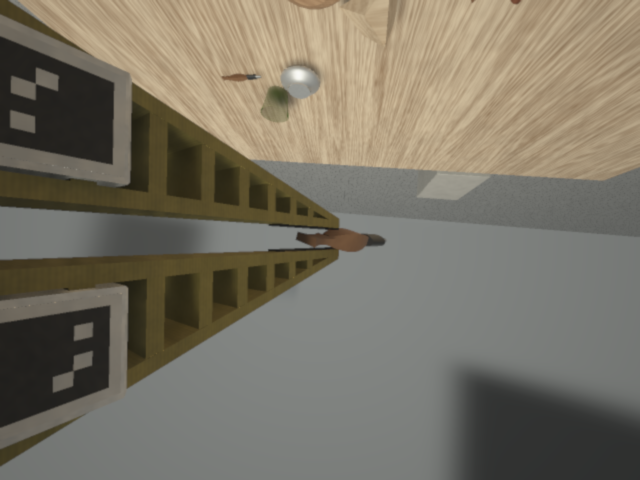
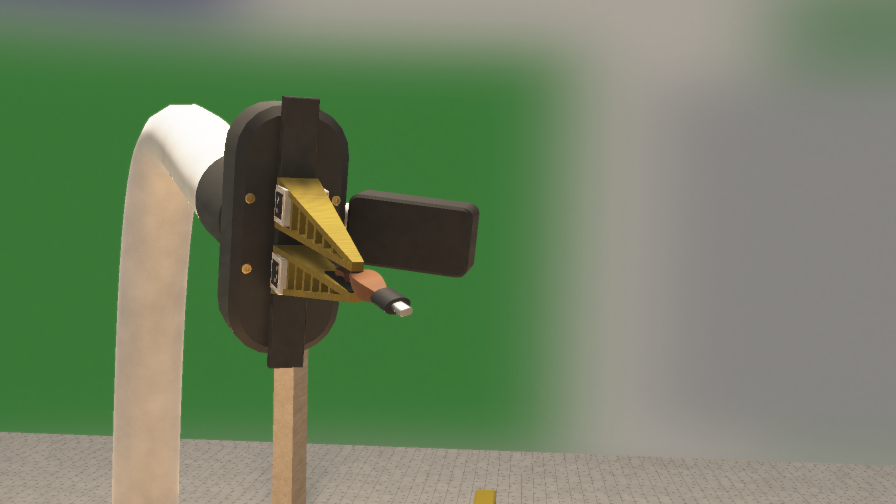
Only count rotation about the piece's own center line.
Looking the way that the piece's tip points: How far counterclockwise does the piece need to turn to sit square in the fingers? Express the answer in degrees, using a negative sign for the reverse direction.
+16.8
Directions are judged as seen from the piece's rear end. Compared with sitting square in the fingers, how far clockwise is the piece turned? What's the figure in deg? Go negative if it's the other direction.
+16.8
